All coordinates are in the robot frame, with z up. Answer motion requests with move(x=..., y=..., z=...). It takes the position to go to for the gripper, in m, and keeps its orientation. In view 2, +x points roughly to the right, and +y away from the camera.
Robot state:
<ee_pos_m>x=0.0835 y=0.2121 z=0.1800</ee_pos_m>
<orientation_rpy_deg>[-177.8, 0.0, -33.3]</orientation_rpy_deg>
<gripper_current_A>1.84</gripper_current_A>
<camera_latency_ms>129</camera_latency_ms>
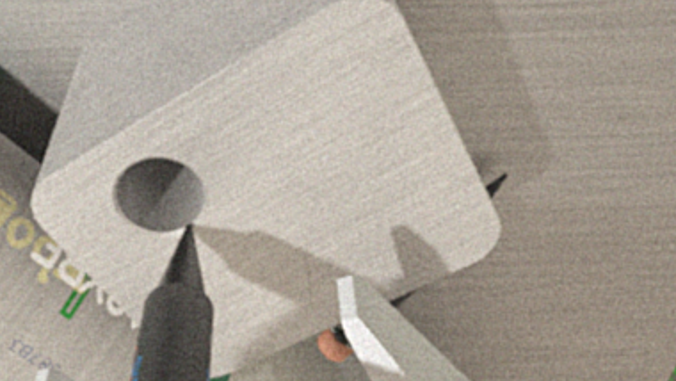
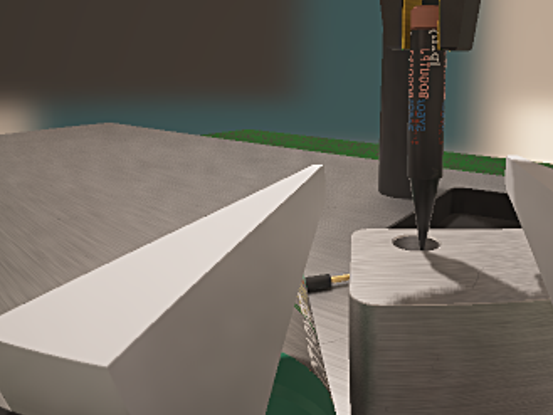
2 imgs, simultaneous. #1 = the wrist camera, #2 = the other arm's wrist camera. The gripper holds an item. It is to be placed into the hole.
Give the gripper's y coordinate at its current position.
0.2121
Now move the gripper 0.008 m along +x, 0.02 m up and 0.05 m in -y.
move(x=0.0915, y=0.1621, z=0.2000)
